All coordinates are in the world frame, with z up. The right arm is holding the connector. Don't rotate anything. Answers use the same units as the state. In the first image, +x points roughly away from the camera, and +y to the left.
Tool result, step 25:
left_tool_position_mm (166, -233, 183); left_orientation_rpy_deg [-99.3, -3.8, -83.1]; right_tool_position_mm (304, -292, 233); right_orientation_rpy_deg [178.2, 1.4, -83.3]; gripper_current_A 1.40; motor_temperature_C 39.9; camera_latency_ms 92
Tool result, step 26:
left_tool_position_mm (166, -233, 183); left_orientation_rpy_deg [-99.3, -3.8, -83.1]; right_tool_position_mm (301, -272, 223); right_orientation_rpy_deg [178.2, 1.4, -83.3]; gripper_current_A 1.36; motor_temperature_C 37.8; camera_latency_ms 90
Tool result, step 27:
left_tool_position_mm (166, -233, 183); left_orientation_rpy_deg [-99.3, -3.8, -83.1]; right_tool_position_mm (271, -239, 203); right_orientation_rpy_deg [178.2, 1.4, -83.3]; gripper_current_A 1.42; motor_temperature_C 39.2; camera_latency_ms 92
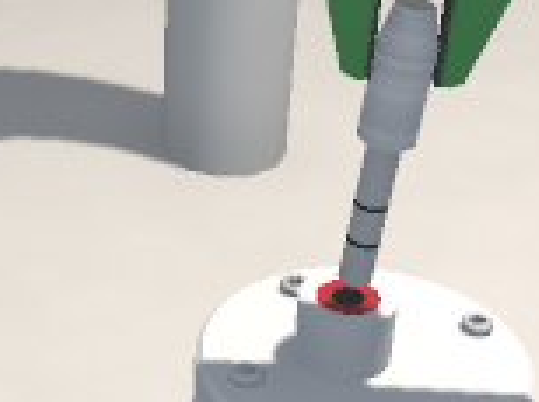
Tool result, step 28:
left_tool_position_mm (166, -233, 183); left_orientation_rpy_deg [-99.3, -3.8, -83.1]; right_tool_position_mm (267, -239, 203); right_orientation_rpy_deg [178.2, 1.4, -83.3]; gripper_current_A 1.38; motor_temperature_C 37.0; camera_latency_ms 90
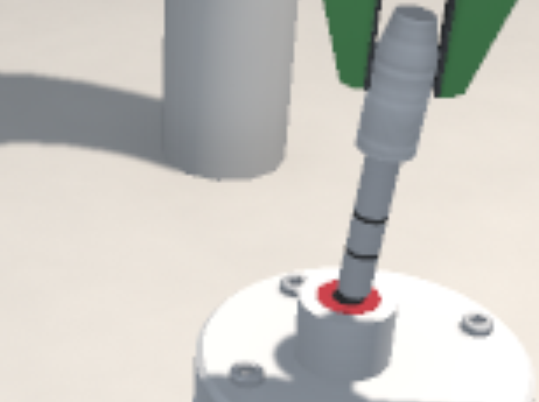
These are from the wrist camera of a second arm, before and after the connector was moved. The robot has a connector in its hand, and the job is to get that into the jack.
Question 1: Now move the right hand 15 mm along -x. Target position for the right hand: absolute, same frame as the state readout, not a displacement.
(252, -239, 203)
